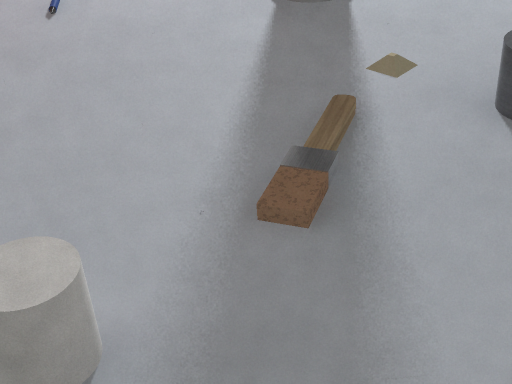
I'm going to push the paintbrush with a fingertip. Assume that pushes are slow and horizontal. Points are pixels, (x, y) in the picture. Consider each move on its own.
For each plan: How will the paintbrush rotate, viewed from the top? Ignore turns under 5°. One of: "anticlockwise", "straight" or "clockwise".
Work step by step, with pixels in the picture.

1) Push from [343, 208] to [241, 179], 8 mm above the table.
Center of mass: [314, 158]
Looking along the push, its line passes 47 mm left of the center of mass.
Pushing on the left turns it clockwise.
Answer: clockwise

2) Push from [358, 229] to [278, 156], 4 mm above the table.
Center of mass: [314, 158]
Looking along the push, its line passes 18 mm left of the center of mass.
Pushing on the left turns it clockwise.
Answer: clockwise

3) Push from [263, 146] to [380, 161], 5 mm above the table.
Center of mass: [314, 158]
Looking along the push, its line passes 9 mm left of the center of mass.
Pushing on the left turns it clockwise.
Answer: clockwise

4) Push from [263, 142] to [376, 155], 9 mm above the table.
Center of mass: [314, 158]
Looking along the push, its line passes 9 mm left of the center of mass.
Pushing on the left turns it clockwise.
Answer: clockwise

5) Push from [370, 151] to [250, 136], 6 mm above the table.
Center of mass: [314, 158]
Looking along the push, its line passes 18 mm right of the center of mass.
Pushing on the right turns it counterclockwise.
Answer: anticlockwise

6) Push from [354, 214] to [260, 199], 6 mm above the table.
Center of mass: [314, 158]
Looking along the push, its line passes 56 mm left of the center of mass.
Pushing on the left turns it clockwise.
Answer: clockwise
